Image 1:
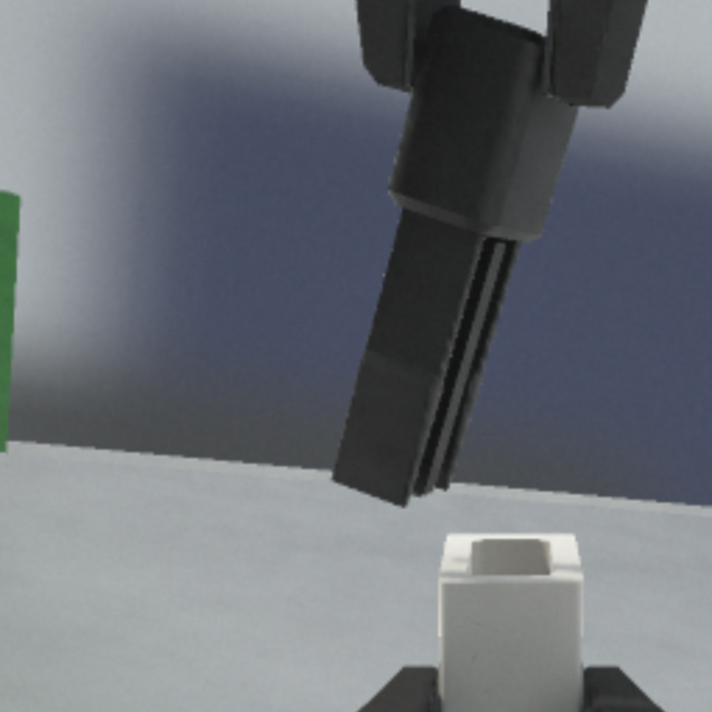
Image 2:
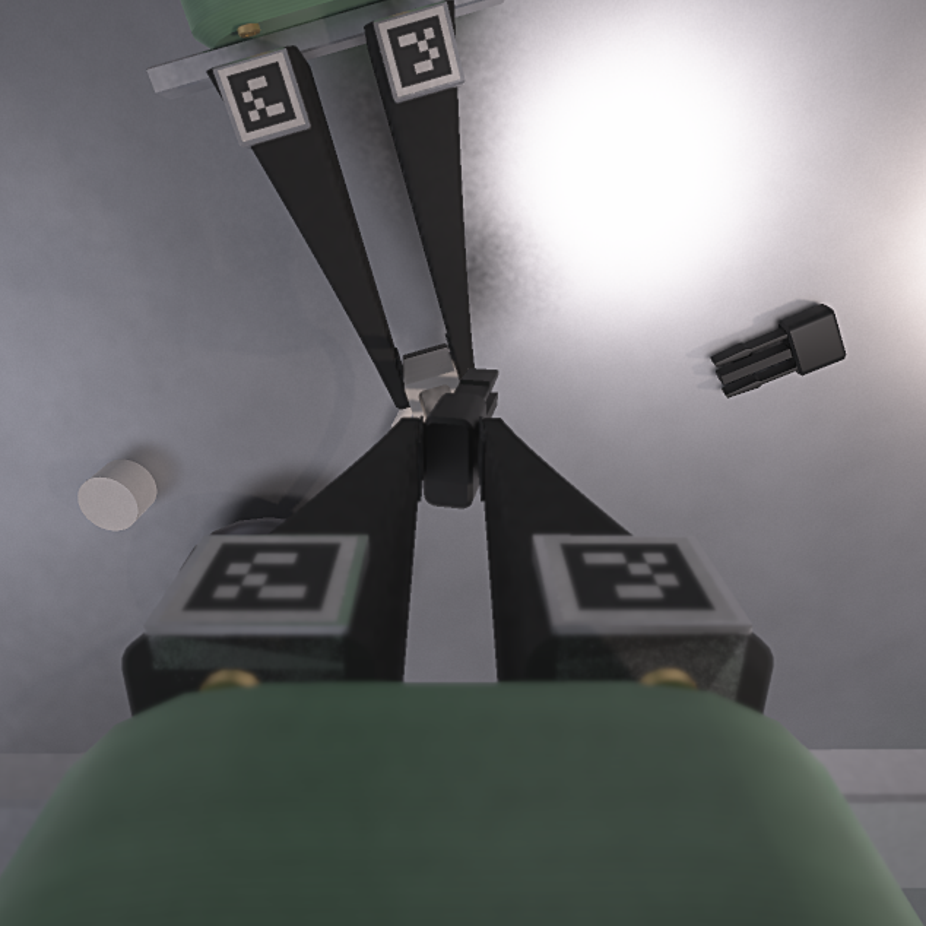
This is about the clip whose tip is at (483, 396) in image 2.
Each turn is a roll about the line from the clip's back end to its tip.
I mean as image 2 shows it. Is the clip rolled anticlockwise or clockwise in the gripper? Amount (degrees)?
anticlockwise, 0.3 degrees
